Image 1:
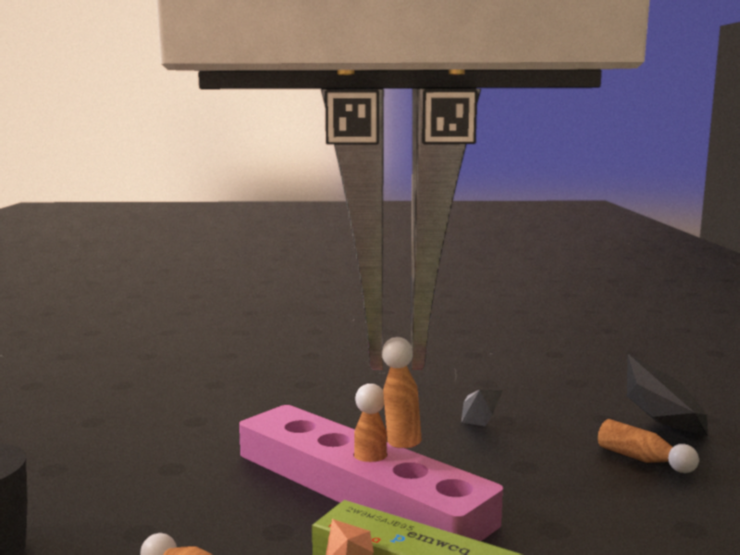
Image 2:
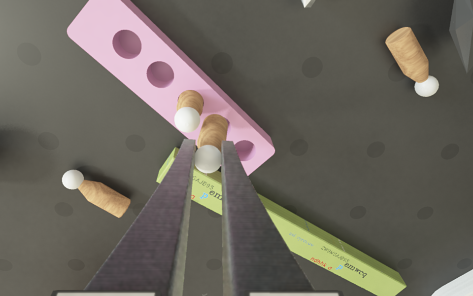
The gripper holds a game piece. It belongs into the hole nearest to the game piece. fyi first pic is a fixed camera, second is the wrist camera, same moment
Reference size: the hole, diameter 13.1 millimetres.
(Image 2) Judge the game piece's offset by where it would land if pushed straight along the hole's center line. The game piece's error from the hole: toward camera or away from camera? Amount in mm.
Toward camera, 5.2 mm.
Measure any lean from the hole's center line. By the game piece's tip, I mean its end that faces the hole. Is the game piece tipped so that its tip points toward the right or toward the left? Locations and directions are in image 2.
Its tip points toward the right.
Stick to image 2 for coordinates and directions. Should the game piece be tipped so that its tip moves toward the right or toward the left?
Its tip should move toward the left.
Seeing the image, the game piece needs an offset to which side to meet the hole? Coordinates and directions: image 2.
The right
